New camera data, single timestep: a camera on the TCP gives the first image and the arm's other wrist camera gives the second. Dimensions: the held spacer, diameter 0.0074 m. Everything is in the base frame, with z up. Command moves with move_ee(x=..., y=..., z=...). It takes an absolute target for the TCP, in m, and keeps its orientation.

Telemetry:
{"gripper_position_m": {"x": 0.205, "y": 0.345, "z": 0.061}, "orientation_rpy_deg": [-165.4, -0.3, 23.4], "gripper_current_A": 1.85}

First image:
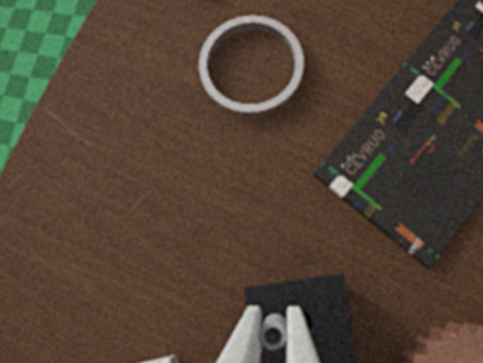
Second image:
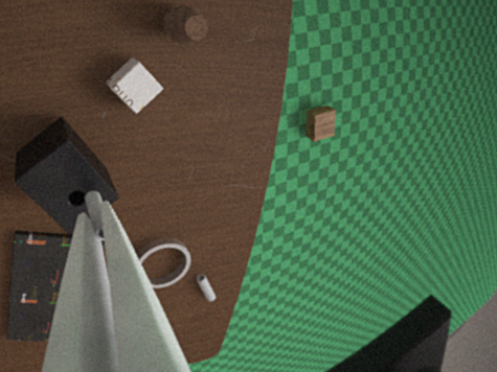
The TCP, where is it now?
{"x": 0.205, "y": 0.345, "z": 0.061}
